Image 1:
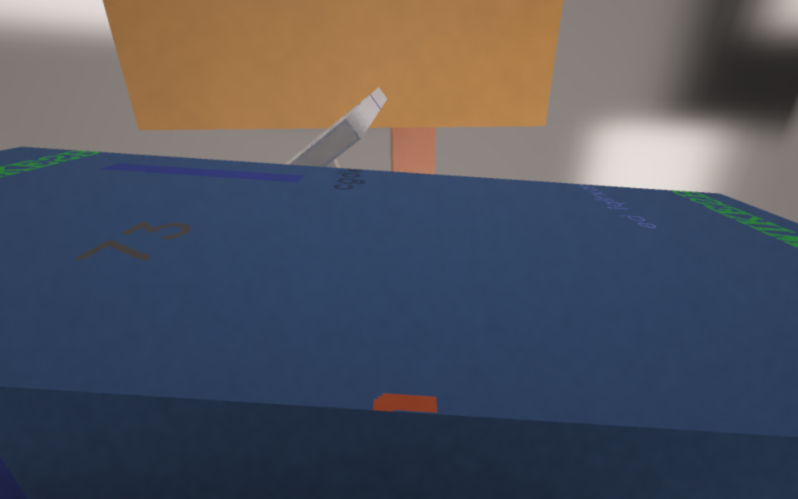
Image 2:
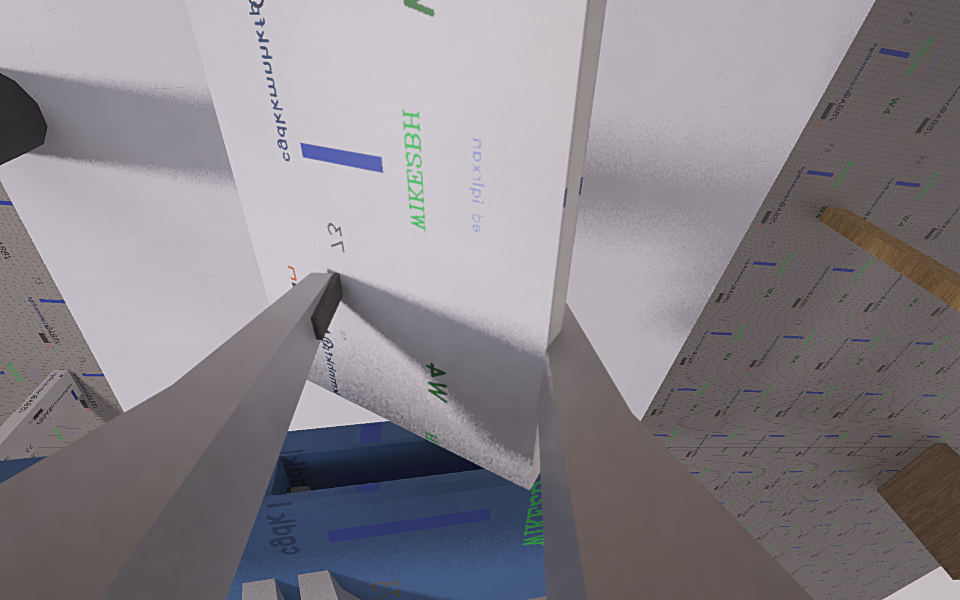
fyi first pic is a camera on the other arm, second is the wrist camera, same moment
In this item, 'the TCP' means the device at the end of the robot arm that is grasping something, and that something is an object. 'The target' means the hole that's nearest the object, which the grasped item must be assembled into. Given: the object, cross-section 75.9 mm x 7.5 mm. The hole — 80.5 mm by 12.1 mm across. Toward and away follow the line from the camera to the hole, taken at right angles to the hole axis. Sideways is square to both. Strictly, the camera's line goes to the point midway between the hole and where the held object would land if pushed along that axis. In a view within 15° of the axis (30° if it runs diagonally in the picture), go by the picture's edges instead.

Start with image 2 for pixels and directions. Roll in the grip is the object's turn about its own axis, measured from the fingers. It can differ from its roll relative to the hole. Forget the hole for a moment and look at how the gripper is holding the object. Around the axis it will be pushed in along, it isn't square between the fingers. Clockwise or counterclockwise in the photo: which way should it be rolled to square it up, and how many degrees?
counterclockwise, 28 degrees

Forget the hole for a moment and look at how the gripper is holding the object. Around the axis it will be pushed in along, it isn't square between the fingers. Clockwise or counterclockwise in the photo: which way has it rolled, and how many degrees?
clockwise, 28 degrees

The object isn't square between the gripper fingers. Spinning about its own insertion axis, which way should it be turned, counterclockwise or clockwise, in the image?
counterclockwise

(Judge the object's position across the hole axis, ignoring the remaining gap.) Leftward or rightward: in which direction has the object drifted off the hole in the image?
Leftward

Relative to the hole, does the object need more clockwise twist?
No.

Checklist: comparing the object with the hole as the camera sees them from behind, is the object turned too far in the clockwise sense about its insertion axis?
Yes

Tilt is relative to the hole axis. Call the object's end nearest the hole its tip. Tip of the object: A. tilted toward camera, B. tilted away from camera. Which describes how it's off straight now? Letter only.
A
